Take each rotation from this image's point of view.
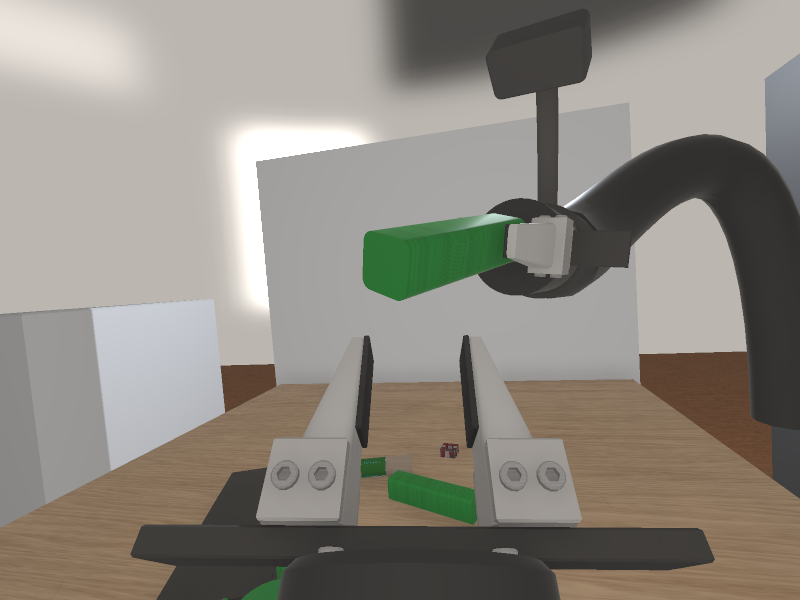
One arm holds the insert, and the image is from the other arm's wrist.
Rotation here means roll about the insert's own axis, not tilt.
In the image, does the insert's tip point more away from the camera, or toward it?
toward
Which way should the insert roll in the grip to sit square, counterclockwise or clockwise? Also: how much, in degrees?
10° counterclockwise
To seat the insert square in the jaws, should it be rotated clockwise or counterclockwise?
counterclockwise
